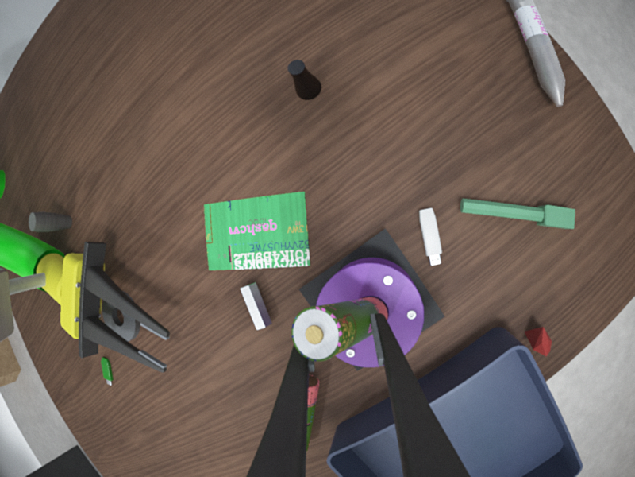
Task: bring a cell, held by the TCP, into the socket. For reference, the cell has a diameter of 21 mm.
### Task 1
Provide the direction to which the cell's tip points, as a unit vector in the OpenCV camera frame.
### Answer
[0.44, 0.12, 0.89]
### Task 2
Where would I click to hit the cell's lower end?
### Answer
(370, 315)
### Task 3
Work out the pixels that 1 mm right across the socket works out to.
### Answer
1.7
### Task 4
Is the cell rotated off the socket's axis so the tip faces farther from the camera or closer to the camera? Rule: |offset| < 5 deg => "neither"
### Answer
Farther
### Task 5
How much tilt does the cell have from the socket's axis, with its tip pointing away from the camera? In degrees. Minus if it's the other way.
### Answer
7
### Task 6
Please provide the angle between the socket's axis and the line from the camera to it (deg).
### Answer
15
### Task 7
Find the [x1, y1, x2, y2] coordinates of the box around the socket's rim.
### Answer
[352, 295, 388, 331]
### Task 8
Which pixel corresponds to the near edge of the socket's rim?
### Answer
(373, 295)
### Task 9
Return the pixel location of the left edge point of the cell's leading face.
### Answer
(353, 311)
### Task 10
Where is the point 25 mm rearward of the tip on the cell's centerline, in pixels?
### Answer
(355, 320)
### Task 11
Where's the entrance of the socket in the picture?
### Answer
(370, 313)
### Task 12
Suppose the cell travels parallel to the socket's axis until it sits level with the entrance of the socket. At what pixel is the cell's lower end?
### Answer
(370, 313)
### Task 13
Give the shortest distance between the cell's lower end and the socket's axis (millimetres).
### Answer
0.2
